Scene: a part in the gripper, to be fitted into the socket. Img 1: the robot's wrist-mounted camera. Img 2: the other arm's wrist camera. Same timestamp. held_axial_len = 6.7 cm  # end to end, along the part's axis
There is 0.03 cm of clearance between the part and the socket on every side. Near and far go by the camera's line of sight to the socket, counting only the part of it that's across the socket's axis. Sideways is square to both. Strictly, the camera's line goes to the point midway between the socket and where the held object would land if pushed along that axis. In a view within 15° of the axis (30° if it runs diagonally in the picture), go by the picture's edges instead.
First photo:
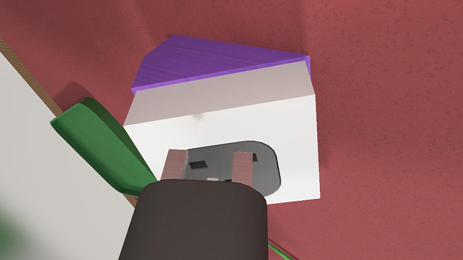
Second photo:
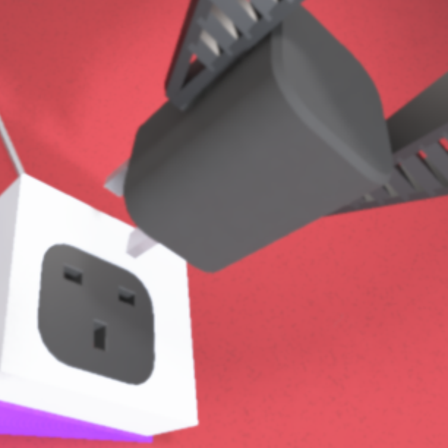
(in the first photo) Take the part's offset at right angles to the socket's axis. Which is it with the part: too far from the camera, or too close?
Too close to the camera, 22.4 mm.
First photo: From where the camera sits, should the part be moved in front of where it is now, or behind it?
behind
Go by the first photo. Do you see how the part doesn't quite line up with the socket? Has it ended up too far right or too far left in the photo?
It's ended up too far left.
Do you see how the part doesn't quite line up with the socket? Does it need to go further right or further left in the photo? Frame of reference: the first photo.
It needs to go further right.
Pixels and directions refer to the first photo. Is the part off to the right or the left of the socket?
It's off to the left.
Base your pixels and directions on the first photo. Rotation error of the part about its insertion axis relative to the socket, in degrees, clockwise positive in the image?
+12.3
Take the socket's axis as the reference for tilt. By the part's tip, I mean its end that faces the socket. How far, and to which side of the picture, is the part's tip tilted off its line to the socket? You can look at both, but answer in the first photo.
2.8° to the right
